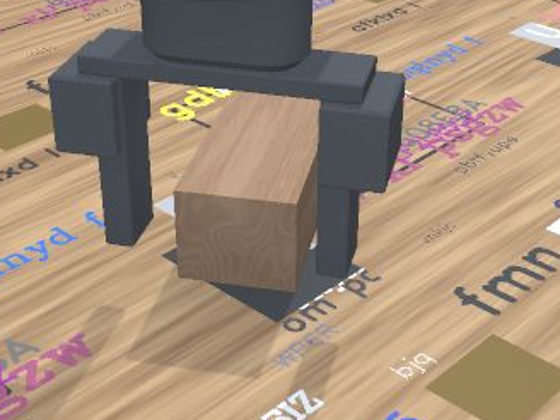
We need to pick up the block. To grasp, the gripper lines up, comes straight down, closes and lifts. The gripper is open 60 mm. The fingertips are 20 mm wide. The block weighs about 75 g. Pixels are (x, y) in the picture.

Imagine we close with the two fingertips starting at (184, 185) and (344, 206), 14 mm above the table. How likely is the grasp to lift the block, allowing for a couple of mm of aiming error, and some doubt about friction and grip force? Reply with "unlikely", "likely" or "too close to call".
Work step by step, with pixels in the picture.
Way in: clear.
The fingers overlap it by 20 mm from their tips.
Width at the pads: 41 mm
Once gripped, the pads press on it head-on.
Weight: about 75 g
Center of mass: (264, 177), 8 mm horizontally from the middle of where it's gripped
The pads can hold that.
Answer: likely
